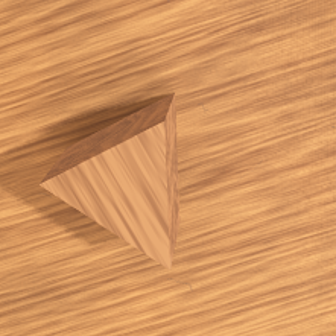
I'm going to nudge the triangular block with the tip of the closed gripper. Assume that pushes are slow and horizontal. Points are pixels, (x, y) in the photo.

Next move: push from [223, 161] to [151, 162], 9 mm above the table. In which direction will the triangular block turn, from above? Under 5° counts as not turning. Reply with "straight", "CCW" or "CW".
straight

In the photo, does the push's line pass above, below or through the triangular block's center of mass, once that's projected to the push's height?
Through it

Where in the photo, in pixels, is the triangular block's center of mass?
[133, 173]

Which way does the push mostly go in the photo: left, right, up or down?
left
